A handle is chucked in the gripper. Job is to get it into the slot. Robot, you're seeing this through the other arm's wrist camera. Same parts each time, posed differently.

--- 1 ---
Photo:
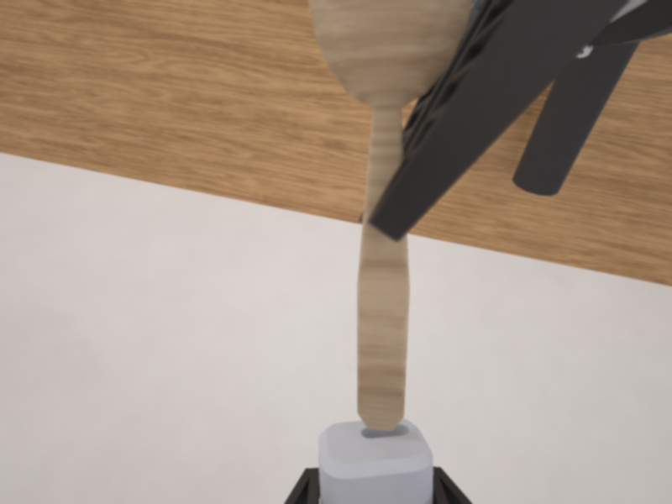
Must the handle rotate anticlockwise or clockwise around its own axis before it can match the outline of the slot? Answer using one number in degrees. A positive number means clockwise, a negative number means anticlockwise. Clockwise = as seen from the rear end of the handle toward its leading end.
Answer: -15
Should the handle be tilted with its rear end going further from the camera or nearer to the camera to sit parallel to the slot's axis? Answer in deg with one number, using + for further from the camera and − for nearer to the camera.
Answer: 9
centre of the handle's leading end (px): (380, 426)
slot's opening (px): (385, 431)

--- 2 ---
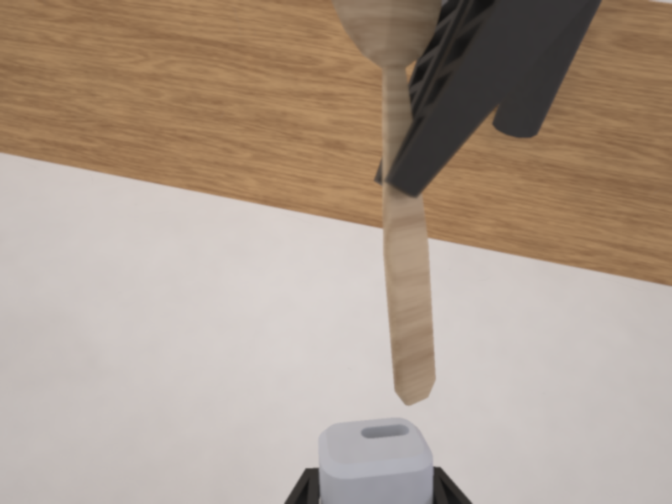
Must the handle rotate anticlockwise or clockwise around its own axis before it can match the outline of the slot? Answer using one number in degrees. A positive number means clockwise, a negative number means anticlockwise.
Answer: 20
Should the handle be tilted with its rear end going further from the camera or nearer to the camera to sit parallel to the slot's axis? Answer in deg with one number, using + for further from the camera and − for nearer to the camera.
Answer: 4
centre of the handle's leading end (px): (416, 399)
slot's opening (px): (385, 431)

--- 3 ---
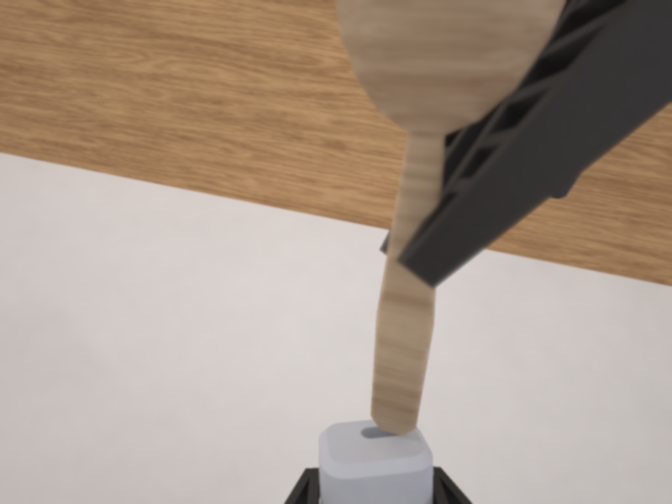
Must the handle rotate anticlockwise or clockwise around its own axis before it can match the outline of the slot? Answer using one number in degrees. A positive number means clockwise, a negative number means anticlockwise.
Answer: -26
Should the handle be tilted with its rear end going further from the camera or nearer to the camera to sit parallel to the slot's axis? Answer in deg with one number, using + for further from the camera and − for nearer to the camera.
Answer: 24
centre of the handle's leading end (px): (392, 428)
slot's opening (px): (385, 431)

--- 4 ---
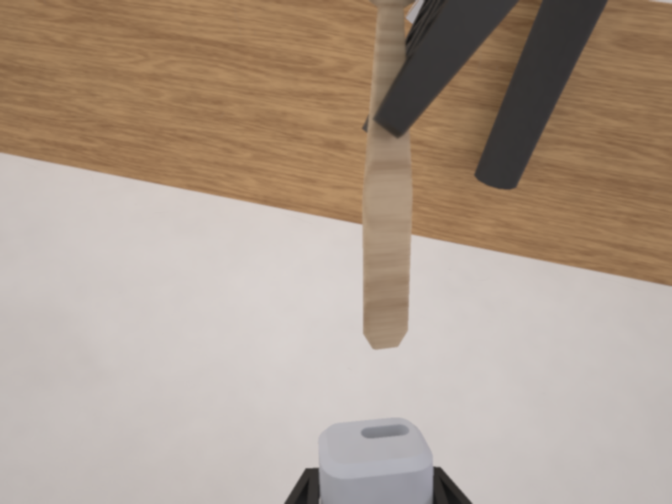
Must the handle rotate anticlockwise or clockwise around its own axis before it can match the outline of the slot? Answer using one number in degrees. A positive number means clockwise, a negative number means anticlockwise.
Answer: 5
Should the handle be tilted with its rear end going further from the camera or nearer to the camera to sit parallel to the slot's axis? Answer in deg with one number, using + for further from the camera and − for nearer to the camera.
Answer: 5
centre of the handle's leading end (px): (385, 346)
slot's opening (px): (385, 431)

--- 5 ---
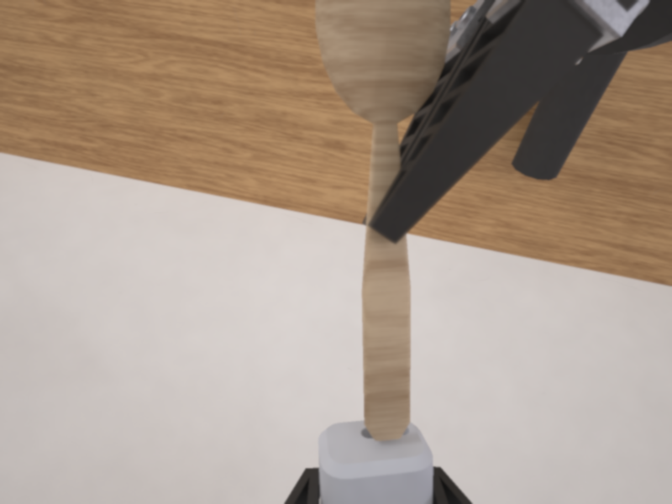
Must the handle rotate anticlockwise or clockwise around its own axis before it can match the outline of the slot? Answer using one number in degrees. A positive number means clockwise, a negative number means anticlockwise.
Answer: 0
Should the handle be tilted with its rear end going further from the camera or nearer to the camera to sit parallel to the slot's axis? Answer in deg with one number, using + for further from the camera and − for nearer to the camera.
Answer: 0
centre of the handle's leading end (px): (387, 437)
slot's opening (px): (385, 431)

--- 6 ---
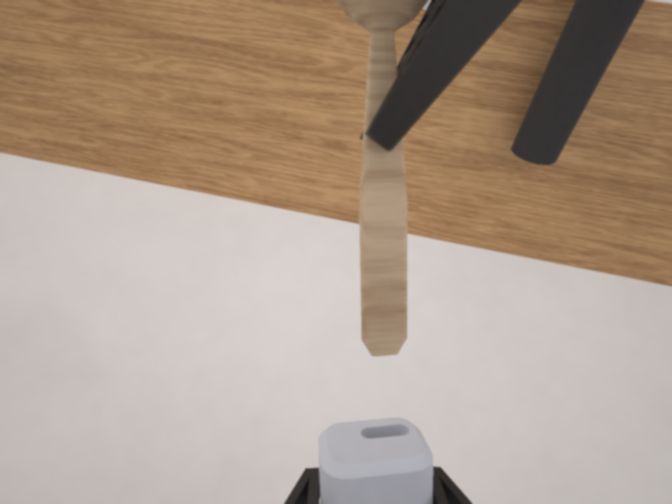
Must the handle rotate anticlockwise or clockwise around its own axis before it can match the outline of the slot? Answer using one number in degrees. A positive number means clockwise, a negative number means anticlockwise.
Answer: 0
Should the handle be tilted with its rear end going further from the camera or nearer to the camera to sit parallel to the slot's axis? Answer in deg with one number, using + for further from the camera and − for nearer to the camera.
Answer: 0
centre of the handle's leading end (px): (384, 354)
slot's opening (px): (385, 431)

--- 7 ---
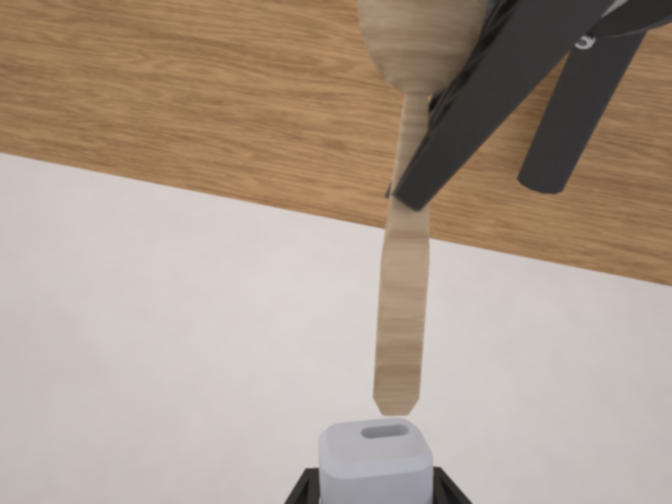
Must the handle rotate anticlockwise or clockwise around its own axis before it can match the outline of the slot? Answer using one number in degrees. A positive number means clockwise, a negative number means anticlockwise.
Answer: 0
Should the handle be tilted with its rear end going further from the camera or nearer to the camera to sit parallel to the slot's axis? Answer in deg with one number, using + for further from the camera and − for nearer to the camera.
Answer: -2
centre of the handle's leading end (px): (394, 413)
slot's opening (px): (385, 431)

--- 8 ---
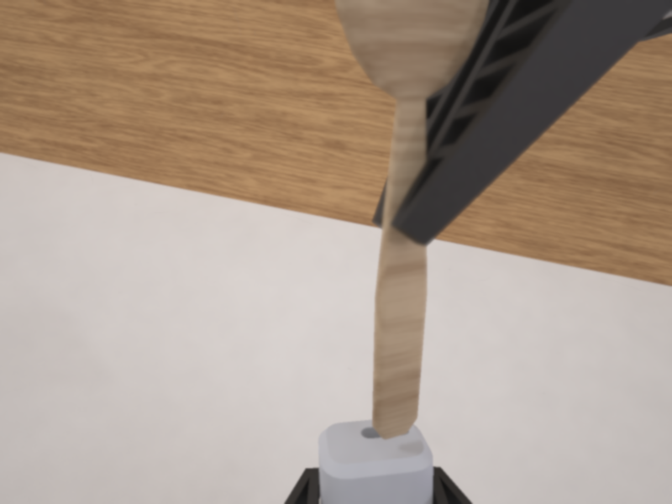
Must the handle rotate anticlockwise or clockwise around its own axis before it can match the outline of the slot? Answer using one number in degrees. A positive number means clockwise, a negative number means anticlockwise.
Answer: 12
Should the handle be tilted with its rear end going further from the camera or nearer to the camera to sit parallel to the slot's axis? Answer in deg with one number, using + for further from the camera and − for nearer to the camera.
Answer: 12
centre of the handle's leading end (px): (394, 433)
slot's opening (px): (385, 431)
